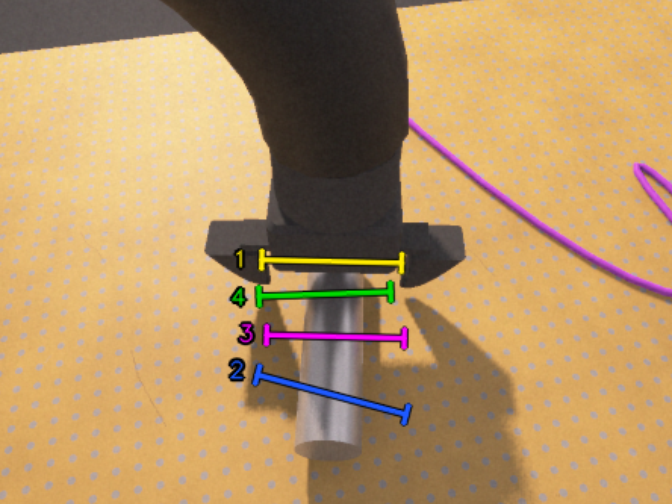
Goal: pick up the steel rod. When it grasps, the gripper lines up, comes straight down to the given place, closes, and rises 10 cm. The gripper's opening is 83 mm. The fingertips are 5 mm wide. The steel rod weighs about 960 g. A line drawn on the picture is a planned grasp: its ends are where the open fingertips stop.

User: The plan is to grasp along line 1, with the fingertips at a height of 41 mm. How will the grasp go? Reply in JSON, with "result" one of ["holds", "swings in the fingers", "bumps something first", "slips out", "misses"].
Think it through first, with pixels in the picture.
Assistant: Open fingertips: [261, 259] and [401, 263]
Way in: clear.
Between the pads: nothing. They close 6 mm short of it.
Answer: {"result": "misses"}
